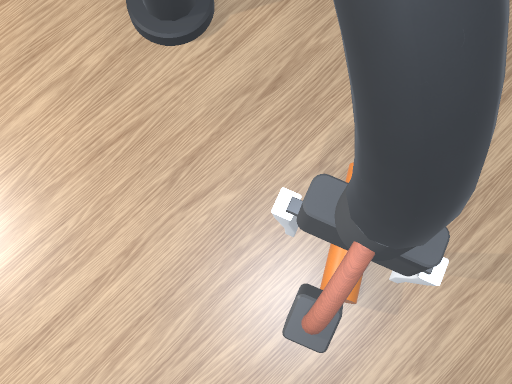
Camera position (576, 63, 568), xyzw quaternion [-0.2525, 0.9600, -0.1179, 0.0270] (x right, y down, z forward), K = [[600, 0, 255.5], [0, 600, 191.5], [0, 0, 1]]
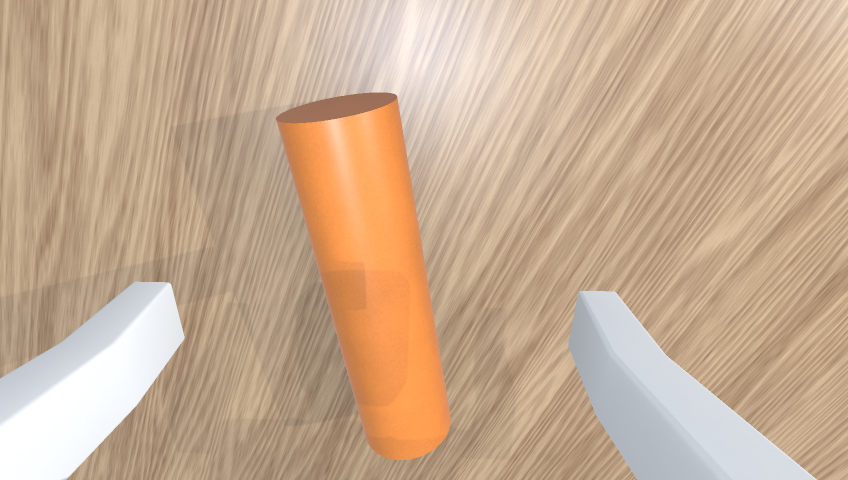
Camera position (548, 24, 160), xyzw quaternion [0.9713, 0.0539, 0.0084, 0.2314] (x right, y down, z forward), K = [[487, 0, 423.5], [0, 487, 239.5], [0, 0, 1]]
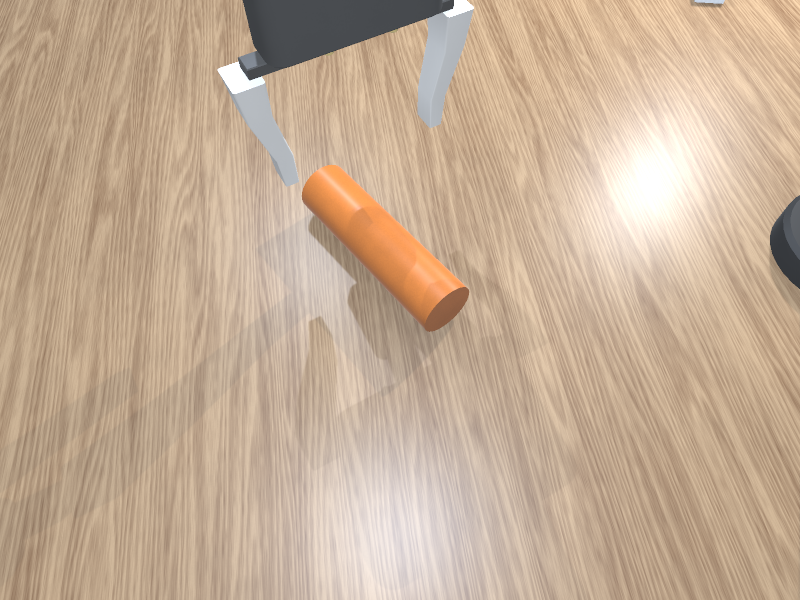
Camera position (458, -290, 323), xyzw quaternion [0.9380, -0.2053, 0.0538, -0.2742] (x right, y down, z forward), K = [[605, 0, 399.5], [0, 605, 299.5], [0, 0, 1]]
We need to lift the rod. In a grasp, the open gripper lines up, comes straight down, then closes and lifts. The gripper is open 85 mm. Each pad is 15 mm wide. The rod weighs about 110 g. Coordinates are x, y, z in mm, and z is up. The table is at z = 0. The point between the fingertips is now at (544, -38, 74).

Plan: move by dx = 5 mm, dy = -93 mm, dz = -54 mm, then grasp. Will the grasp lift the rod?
Yes.
